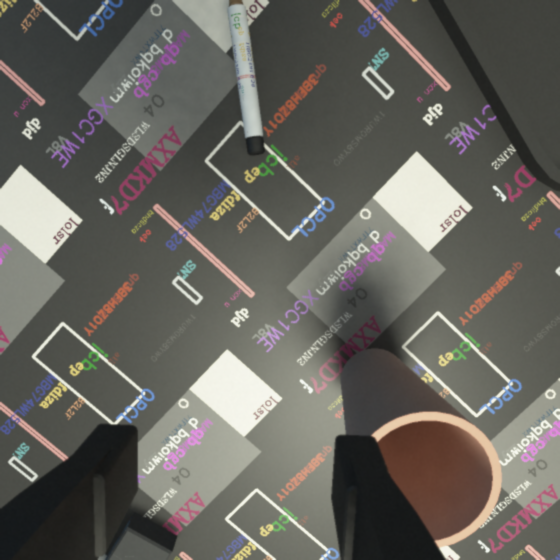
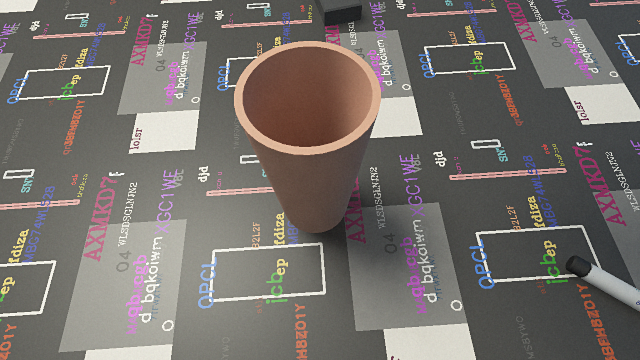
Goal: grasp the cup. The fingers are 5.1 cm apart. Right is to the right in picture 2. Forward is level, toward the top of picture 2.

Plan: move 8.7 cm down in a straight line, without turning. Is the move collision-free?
Yes.
